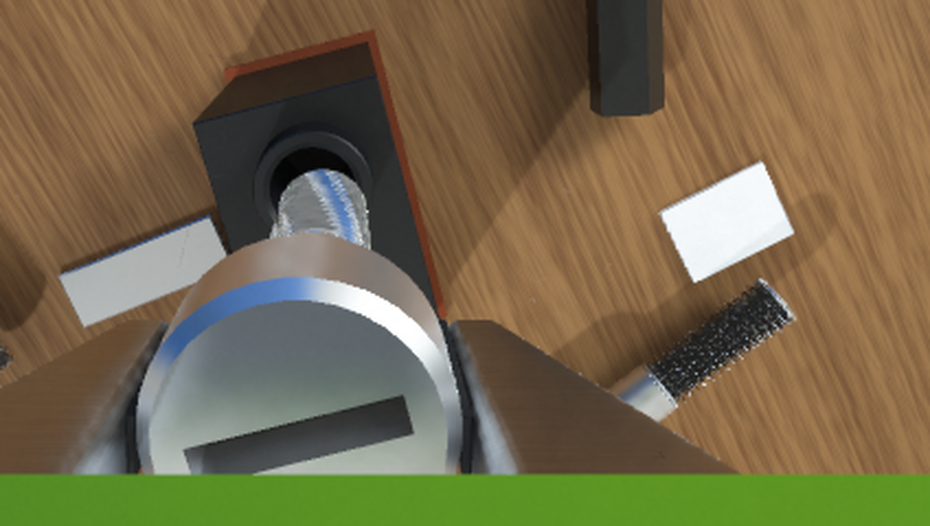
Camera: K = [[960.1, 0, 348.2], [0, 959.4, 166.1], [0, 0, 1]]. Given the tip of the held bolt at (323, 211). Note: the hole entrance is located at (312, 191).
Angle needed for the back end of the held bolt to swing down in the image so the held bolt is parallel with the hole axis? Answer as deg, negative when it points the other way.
1

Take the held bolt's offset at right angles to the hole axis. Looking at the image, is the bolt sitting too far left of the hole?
No

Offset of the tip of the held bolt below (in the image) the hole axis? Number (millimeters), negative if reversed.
0

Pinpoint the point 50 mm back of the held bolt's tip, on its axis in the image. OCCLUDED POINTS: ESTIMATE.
(312, 308)

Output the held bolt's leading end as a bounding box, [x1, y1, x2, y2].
[282, 171, 363, 249]

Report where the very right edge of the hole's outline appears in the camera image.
(356, 191)

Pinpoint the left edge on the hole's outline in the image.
(269, 191)

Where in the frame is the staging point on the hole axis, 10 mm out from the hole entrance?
(311, 204)

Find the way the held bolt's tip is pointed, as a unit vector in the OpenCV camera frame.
[0.00, -0.20, 0.98]

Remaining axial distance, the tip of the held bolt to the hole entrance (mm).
Can't tell exactly from nearly end-on: about 4 to 24 mm. A look from the side would help.

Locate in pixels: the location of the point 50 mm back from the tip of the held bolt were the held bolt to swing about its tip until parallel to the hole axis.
(314, 313)

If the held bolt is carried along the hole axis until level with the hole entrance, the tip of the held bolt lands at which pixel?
(324, 190)
